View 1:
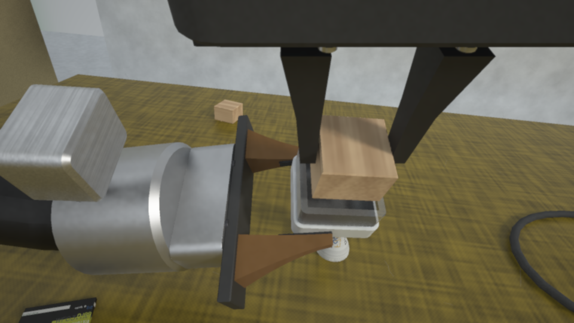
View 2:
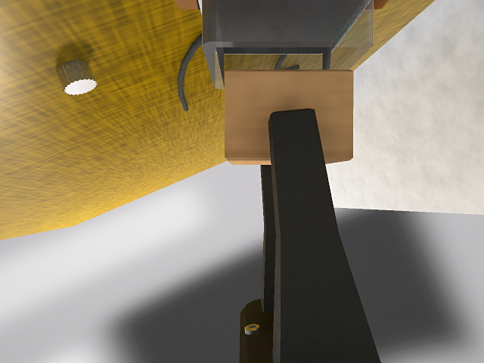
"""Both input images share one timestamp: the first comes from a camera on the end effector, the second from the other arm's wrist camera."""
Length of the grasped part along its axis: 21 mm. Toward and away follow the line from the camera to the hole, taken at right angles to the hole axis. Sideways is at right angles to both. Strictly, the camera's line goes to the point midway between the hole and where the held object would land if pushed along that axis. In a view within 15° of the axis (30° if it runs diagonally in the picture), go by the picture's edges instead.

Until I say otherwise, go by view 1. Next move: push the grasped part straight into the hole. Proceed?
Yes. It's lined up and straight, so push it straight in.
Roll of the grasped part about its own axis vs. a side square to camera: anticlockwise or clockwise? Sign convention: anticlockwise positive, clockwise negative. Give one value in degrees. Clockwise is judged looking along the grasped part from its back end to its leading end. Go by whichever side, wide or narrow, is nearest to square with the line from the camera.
27.6
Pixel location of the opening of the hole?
[340, 177]
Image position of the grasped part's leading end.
[342, 171]
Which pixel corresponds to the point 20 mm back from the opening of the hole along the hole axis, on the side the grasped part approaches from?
[352, 152]
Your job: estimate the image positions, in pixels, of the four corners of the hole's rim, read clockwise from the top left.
[305, 147], [368, 151], [379, 210], [307, 207]
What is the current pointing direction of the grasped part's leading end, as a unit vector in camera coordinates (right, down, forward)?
[-0.10, 0.55, 0.83]
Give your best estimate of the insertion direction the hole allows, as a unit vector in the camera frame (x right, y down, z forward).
[-0.10, 0.55, 0.83]
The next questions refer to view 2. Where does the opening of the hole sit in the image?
[278, 70]
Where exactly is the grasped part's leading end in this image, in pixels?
[281, 86]
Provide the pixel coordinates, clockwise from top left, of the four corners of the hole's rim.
[215, 47], [358, 47], [322, 86], [223, 86]
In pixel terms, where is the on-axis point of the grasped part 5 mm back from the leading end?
[281, 105]
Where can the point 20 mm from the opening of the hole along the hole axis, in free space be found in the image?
[278, 143]
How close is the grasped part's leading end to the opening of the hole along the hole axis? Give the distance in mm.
4 mm
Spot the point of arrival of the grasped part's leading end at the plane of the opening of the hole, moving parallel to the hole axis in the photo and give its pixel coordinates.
[281, 70]
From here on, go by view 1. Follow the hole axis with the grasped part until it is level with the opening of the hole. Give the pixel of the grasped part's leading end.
[339, 176]
